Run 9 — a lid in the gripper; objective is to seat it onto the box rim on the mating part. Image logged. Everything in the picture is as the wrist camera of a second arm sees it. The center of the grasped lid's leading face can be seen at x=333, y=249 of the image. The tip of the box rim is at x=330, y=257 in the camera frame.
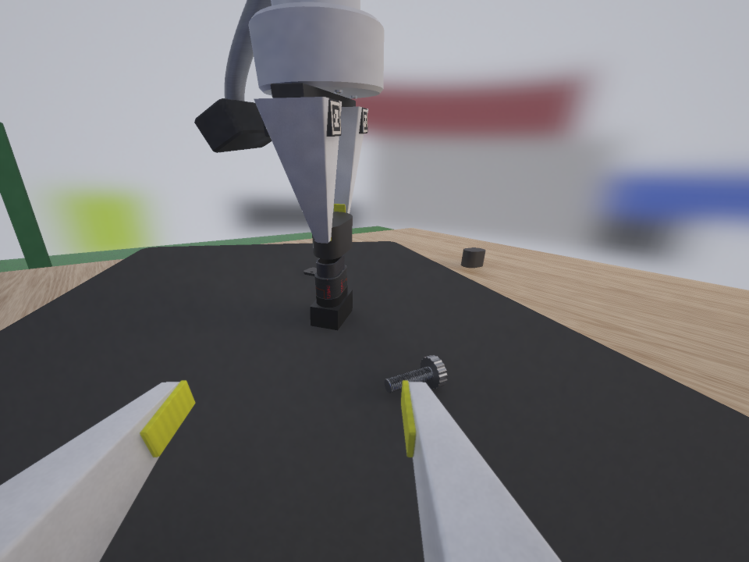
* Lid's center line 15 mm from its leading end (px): x=333, y=232
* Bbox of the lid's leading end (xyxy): [313, 240, 352, 259]
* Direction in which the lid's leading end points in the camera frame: [-0.04, 0.86, 0.52]
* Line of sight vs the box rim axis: 69 degrees
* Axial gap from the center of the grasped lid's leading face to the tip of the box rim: 6 mm
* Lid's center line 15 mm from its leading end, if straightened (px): x=332, y=231
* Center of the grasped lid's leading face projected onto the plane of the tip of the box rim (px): x=333, y=256
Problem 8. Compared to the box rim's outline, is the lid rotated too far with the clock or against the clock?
with
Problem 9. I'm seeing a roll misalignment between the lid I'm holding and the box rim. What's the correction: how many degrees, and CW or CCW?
9° CCW
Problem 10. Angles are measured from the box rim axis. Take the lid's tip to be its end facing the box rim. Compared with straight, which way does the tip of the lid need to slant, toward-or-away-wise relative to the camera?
Toward the camera
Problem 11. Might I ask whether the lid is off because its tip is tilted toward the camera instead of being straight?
No
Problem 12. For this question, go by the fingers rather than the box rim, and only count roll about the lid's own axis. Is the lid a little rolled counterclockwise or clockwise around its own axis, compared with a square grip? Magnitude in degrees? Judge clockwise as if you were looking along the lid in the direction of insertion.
12 degrees clockwise
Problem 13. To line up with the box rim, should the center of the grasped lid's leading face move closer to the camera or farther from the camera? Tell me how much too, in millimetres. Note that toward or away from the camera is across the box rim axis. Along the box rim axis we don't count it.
Unclear from this view: probably between 11 mm closer and 1 mm closer. A closer look or another angle would help.
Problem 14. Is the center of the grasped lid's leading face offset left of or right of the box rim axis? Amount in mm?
3 mm right
